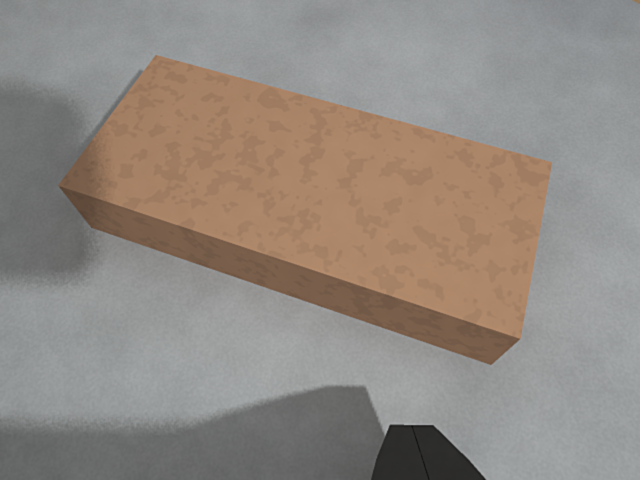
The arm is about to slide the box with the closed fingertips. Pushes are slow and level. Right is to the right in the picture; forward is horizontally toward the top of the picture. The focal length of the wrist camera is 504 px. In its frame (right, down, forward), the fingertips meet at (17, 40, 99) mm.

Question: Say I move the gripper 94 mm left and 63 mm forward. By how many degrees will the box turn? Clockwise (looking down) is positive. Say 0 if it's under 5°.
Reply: 0

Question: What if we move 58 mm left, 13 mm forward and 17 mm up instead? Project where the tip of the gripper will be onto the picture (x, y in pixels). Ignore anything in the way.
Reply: (94, 353)

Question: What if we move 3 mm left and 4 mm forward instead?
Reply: (391, 420)
